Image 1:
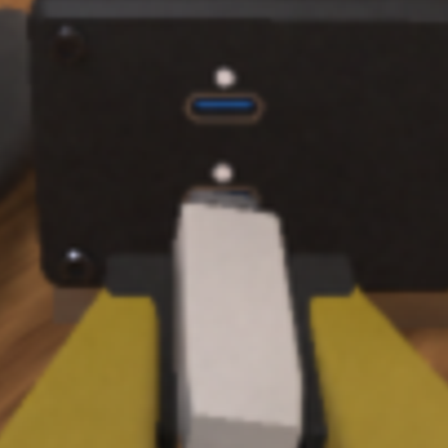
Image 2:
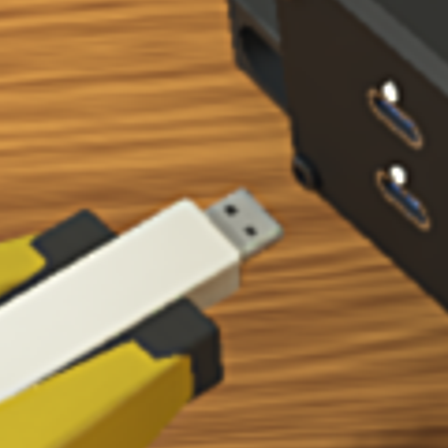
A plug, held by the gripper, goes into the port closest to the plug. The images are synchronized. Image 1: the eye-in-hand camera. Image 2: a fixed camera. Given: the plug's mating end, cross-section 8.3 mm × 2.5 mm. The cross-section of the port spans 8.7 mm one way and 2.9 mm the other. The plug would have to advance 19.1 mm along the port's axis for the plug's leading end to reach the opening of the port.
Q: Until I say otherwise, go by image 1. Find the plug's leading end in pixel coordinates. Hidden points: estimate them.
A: (223, 201)

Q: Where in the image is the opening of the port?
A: (224, 107)

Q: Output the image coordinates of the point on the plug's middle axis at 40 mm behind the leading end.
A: (239, 414)

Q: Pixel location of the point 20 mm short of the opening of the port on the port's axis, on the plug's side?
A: (226, 185)

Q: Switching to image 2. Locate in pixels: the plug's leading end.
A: (263, 213)

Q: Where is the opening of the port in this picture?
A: (395, 118)

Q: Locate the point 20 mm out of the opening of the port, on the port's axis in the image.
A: (255, 202)

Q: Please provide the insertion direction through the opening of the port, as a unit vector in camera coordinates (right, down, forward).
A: [0.75, -0.44, 0.49]

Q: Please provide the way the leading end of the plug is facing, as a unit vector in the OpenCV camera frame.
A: [0.73, -0.43, 0.53]

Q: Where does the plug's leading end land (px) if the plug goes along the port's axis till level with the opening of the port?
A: (395, 133)

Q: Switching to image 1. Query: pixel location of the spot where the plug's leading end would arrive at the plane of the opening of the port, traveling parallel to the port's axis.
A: (222, 126)

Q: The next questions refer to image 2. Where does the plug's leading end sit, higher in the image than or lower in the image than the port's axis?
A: Lower

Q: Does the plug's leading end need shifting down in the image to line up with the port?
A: No

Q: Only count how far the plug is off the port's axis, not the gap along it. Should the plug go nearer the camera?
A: Yes

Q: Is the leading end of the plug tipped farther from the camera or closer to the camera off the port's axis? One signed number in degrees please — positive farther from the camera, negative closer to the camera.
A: 3

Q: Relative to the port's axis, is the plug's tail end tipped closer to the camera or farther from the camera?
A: Closer

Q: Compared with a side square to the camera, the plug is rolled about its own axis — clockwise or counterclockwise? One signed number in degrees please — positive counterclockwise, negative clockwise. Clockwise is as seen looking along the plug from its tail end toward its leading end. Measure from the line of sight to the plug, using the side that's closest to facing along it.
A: 30

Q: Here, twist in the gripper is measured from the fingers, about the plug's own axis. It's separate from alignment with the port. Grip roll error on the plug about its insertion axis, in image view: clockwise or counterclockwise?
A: clockwise
